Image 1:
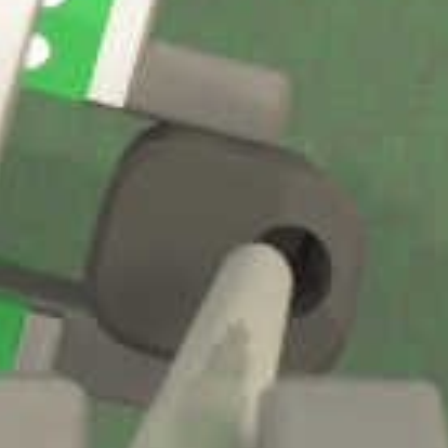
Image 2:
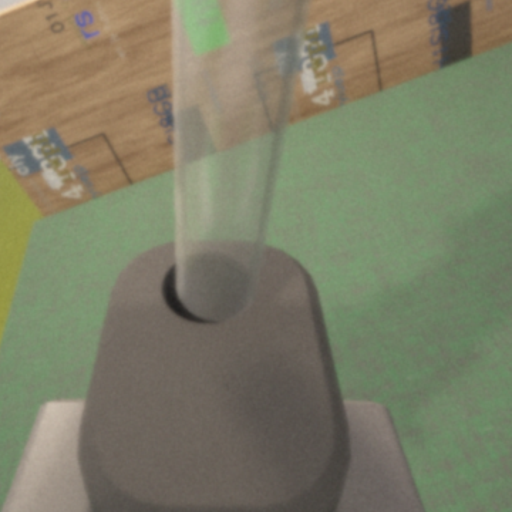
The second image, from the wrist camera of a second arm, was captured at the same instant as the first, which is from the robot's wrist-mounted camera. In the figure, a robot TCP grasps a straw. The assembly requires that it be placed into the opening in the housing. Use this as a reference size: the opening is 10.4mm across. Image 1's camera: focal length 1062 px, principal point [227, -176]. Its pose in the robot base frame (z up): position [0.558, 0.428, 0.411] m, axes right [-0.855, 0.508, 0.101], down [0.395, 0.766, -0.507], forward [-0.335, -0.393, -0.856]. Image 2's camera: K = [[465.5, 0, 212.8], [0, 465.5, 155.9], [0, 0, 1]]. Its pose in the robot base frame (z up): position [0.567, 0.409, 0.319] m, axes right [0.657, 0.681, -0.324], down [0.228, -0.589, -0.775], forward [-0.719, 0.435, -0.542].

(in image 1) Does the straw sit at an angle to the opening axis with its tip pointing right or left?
right
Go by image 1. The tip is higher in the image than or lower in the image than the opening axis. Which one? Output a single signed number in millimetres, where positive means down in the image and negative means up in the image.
0
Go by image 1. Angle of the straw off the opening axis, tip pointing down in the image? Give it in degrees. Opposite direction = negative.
-0.4
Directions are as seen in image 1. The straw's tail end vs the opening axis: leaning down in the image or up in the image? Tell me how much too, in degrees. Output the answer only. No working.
0.4° down
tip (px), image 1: [255, 281]
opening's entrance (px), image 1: [288, 271]
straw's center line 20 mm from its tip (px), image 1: [239, 328]
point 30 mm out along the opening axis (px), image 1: [321, 340]
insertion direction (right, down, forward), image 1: [-0.04, 0.21, 0.98]
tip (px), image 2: [216, 284]
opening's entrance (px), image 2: [206, 285]
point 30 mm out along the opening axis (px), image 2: [204, 32]
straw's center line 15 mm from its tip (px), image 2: [225, 180]
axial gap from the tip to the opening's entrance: 5 mm
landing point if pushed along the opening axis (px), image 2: [216, 314]
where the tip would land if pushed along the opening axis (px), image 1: [252, 272]
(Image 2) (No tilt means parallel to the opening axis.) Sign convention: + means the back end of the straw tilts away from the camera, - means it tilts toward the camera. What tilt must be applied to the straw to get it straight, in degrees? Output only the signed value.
+7.8
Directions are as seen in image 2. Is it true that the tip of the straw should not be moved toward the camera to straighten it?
No
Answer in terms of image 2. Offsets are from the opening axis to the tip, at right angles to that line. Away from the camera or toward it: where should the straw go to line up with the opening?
Away from it
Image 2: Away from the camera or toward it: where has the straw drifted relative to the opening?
Toward it
